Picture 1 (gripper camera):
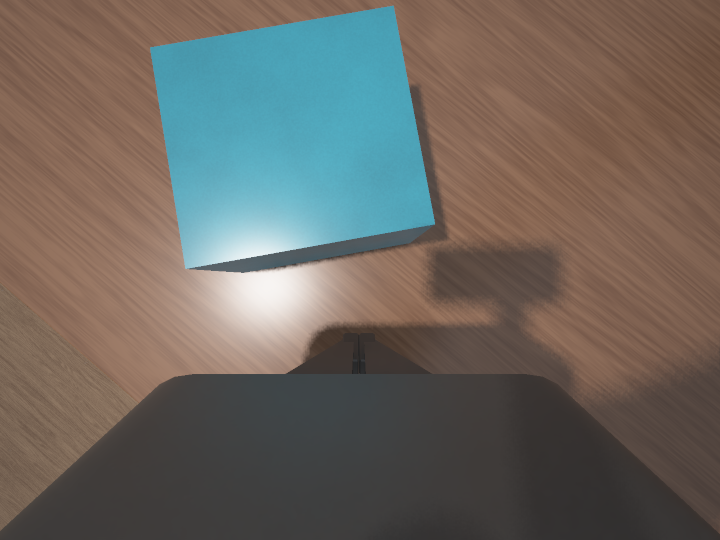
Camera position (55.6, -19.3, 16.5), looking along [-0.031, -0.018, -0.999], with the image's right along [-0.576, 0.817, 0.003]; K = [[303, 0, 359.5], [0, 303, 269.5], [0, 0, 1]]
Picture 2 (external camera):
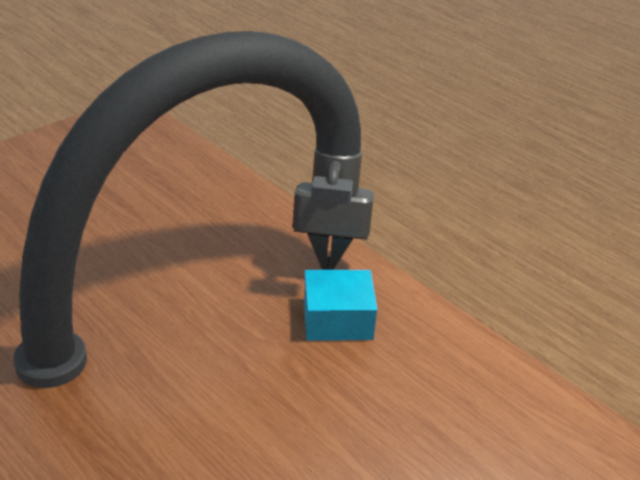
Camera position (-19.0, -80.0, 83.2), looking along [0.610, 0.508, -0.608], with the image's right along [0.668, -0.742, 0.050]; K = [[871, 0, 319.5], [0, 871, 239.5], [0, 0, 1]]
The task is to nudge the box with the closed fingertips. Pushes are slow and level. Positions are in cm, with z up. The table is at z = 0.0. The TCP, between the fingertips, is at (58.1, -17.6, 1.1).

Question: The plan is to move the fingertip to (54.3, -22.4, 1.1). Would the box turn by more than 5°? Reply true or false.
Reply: false
